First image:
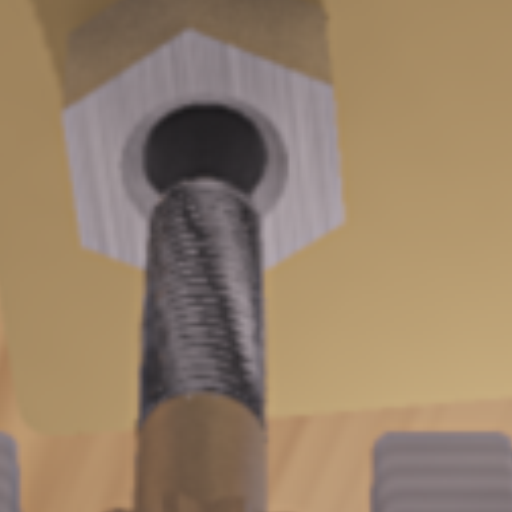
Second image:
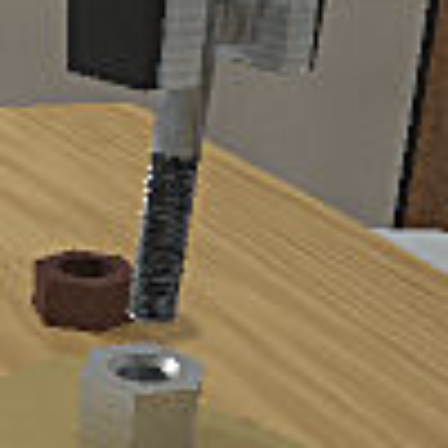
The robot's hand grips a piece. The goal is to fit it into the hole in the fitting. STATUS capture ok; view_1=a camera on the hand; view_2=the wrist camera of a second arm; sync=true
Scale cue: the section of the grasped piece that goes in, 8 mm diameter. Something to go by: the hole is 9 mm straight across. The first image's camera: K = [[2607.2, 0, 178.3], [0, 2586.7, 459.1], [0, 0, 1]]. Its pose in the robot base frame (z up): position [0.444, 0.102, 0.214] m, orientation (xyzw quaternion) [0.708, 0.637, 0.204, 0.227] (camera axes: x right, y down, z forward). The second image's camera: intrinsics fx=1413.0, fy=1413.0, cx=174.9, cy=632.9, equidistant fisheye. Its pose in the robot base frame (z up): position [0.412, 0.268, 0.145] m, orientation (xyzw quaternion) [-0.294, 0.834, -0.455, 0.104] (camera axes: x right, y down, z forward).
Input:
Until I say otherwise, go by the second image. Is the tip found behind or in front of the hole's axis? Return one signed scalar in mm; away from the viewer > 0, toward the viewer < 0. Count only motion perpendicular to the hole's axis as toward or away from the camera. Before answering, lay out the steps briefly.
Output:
The second image: tip at (151, 315), hole at (143, 367)
The first image: tip at (204, 228), hole at (204, 168)
Let g be the gap along the axis, d the offset away from the second image's camera, and s the offset to the right in the second image
s ≈ 0.4 mm
In the second image it looks 8.4 mm out along the axis: 0.91 g + 0.4 d = 8.4
In the first image it looks -0.1 mm across the axis (right is positive): -0.77 d - 0.64 s = -0.1
Solving: g = 9.3 mm, d = -0.2 mm
Answer: -0.2
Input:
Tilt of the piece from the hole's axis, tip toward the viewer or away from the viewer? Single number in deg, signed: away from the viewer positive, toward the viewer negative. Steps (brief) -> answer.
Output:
If it were straight, the piece would be seen about 68° from end-on
It's seen about 67° from end-on
Its tail end leans 68 - 67 = 1° toward the viewer, so its tip points away from the viewer
Answer: +1
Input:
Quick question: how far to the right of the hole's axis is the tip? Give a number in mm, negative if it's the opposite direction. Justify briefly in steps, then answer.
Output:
Tip at (151, 315), hole at (143, 367)
Gap along the axis ≈ 9.3 mm
Pushed straight in, it lands at (146, 368)
Its miss has a component of 2.5 px to the right
Scale that way ≈ 6.14 px/mm
Offset = 2.5 / 6.14 = 0.4 mm
Answer: +0.4
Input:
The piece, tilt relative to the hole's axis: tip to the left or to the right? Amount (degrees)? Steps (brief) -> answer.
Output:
Tip at (151, 315)
30 mm back along its center line: (178, 138)
If it were straight, that would be at (168, 135)
The difference has a component of 9.6 px to the right
At about 6.61 px/mm, that's 9.6 / 6.61 = 1.5 mm
Its tail end leans asin(1.5 / 30) = 3° that way, so its tip points to the left
Answer: Left, 3°
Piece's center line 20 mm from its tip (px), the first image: (202, 378)
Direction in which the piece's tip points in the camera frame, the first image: [0.02, -0.54, 0.84]
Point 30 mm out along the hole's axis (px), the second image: (160, 192)
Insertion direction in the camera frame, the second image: [-0.09, 0.82, 0.56]
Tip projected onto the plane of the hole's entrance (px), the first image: (203, 162)
